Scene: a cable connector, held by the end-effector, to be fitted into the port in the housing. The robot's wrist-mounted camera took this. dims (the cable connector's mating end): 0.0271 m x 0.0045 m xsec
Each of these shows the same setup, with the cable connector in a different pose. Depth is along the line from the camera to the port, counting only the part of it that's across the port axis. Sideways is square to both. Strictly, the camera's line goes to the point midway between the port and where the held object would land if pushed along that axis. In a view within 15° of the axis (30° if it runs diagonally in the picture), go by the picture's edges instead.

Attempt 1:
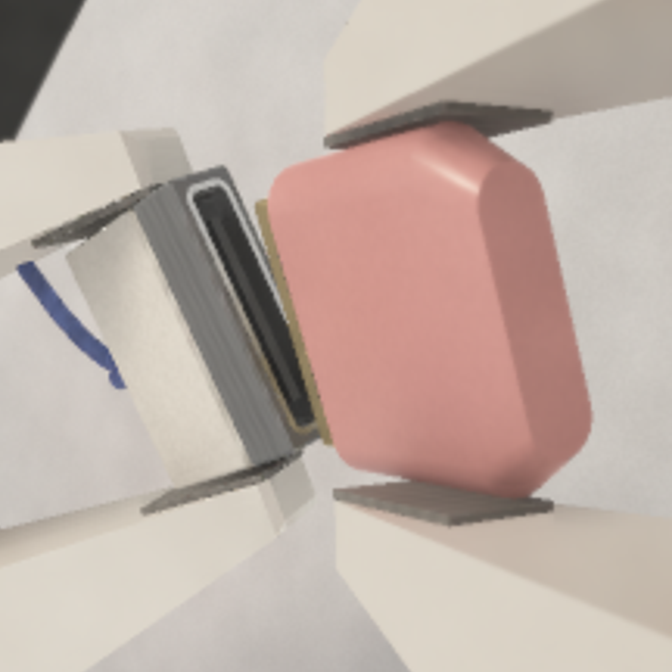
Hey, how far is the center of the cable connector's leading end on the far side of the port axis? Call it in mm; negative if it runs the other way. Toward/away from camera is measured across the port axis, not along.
1
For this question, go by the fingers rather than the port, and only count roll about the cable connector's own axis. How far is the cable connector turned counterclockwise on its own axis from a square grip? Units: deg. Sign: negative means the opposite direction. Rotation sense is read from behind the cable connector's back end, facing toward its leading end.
17
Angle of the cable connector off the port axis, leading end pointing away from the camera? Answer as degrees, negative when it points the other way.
17
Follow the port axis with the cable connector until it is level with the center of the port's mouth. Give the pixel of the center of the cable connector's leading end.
(279, 334)
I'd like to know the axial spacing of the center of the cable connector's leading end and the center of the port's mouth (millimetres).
5 mm

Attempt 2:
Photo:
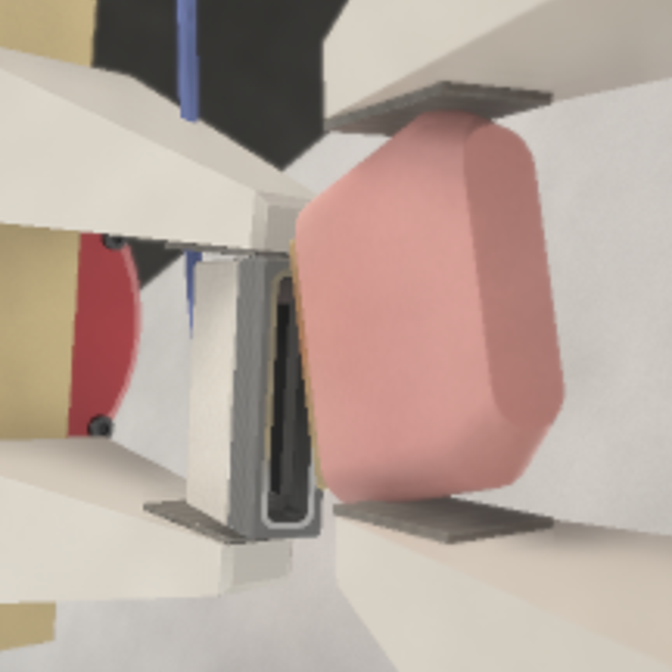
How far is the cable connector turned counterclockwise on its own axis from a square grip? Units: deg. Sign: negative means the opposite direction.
0
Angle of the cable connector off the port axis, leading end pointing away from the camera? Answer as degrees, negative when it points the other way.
3
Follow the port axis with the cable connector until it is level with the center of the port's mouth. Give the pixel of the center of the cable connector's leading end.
(297, 360)
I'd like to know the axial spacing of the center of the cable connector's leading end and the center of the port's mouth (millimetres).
6 mm

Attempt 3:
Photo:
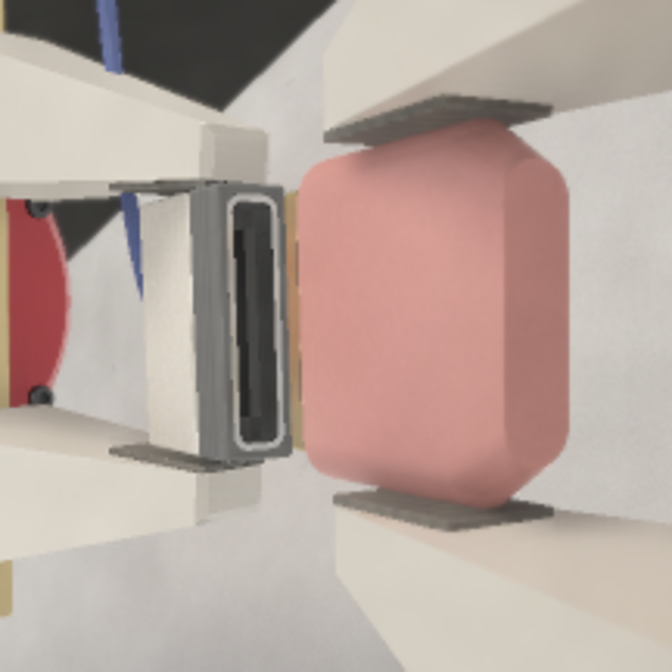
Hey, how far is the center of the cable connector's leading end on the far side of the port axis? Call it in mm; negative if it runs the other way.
0
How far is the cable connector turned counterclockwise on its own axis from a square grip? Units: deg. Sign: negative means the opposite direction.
0
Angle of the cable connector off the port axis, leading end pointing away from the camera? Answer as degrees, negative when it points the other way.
0
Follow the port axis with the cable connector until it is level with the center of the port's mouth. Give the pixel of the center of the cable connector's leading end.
(255, 323)
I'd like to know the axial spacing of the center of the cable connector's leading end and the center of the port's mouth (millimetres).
11 mm

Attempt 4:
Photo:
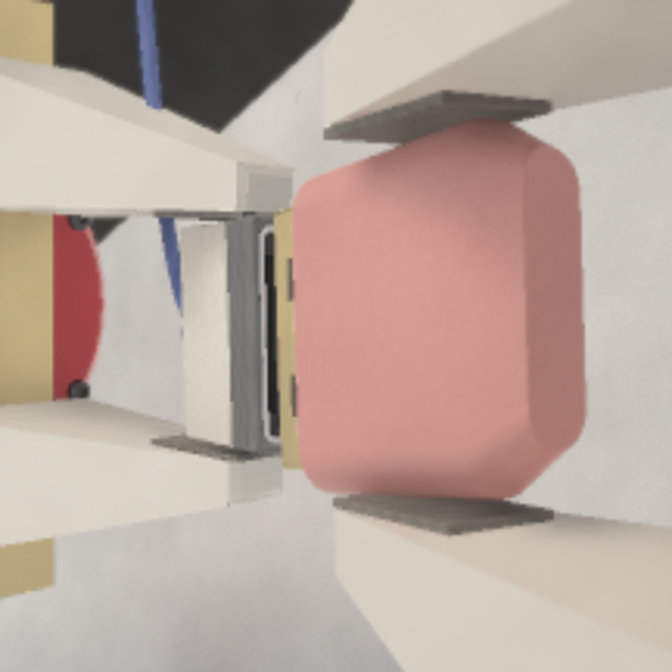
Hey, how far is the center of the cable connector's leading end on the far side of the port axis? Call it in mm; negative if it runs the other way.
-15
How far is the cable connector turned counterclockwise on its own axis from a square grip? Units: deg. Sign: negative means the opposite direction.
-4
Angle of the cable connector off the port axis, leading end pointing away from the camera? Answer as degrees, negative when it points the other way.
-5
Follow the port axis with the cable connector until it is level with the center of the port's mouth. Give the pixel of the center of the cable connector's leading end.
(181, 337)
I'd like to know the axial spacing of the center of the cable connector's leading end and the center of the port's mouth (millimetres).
29 mm

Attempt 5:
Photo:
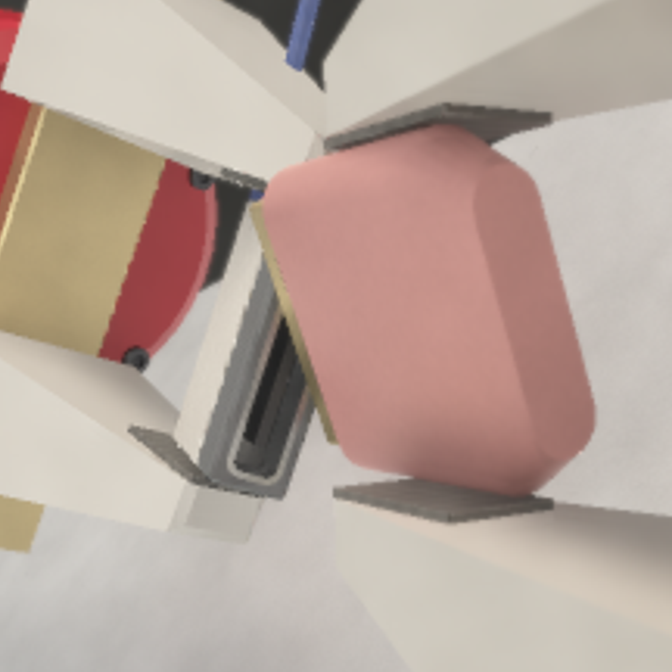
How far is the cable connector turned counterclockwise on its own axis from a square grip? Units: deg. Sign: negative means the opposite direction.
20
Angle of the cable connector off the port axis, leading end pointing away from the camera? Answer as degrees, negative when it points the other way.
-11
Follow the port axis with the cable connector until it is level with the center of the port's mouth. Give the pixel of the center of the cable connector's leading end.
(303, 321)
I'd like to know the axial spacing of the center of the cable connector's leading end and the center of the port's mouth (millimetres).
1 mm

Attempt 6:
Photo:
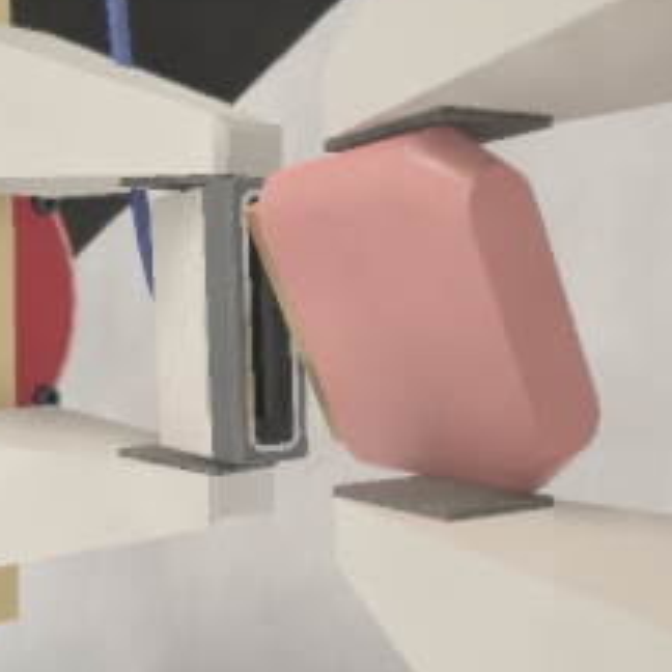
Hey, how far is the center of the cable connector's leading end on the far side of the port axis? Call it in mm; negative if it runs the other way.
0
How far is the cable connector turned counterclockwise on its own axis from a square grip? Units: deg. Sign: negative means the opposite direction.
23
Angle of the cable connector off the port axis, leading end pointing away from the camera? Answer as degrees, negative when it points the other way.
0
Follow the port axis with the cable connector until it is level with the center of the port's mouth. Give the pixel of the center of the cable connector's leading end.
(270, 323)
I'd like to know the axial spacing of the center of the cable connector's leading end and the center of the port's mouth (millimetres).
8 mm

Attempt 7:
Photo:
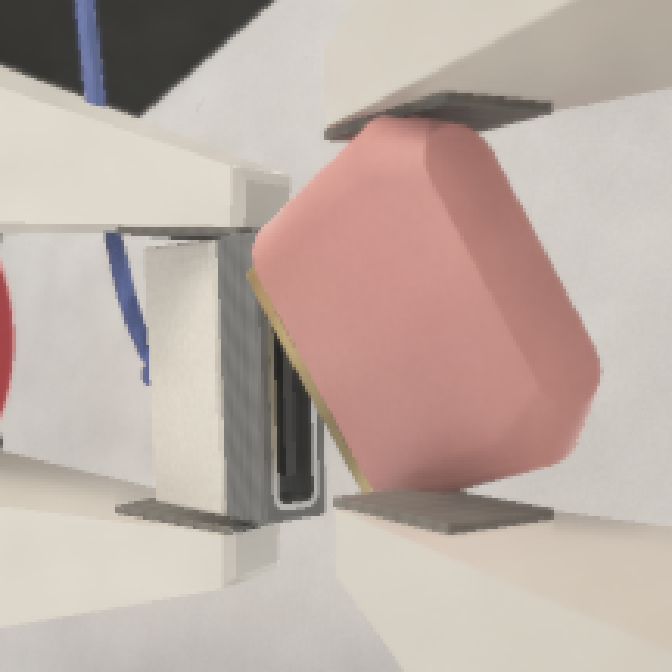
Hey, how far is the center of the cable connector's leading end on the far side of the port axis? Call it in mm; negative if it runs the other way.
0
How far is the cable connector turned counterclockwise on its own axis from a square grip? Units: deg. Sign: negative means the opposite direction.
22
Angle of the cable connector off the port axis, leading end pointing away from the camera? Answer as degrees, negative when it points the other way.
14
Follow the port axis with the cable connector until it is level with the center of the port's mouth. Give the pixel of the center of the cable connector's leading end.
(292, 377)
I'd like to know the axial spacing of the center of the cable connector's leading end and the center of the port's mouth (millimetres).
5 mm

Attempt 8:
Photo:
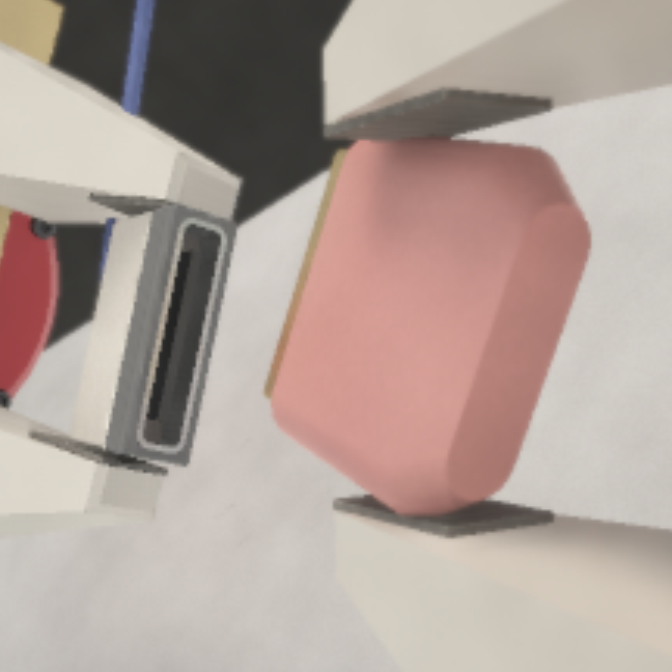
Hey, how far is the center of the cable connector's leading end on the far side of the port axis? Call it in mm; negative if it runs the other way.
5
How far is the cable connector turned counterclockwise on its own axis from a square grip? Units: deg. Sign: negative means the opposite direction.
-15
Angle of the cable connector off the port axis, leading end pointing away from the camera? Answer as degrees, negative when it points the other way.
3
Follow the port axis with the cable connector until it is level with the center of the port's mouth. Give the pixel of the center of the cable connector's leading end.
(218, 290)
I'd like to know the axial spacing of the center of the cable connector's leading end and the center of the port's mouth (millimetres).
25 mm
